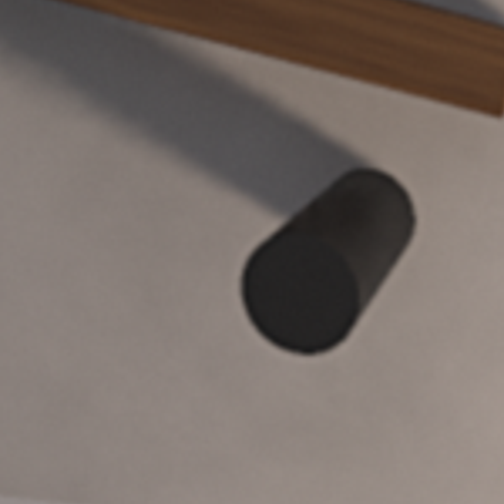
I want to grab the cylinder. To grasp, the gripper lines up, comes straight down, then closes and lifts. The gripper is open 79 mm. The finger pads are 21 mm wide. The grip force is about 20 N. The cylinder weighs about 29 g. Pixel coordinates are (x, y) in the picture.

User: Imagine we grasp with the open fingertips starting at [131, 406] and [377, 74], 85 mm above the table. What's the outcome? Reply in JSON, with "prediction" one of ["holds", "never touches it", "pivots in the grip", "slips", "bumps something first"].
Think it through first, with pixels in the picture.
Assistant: Way in: clear.
Between the pads: nothing. They close 5 mm short of it.
Answer: {"prediction": "never touches it"}
